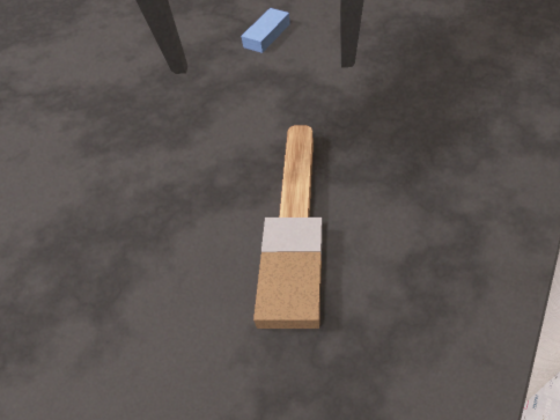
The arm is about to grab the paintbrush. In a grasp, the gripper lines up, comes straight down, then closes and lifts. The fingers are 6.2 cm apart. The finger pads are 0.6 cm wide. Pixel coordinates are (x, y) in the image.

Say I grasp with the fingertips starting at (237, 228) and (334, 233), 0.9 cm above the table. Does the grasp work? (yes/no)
yes
